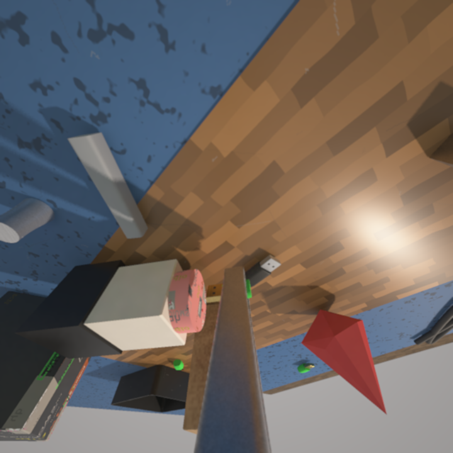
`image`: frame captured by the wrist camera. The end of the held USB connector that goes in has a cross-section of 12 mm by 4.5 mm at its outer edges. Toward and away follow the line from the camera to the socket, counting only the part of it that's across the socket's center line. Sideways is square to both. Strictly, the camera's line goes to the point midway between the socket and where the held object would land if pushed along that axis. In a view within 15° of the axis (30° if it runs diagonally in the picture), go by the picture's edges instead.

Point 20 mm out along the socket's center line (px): [226, 303]
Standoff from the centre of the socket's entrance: 9 mm
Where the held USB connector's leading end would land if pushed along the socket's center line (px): [194, 295]
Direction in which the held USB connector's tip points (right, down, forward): [-0.98, 0.17, 0.11]
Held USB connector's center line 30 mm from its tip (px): [249, 288]
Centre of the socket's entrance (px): [200, 306]
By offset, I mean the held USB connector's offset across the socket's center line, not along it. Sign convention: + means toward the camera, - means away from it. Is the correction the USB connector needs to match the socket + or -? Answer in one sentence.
The correction is -.
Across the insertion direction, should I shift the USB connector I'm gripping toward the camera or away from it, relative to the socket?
I should shift it away from the camera.
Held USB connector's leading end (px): [207, 293]
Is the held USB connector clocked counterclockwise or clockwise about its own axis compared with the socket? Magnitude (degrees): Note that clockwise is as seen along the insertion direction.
Clockwise, 13.2 degrees
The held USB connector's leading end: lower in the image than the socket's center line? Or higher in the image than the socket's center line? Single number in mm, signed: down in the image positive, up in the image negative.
-8
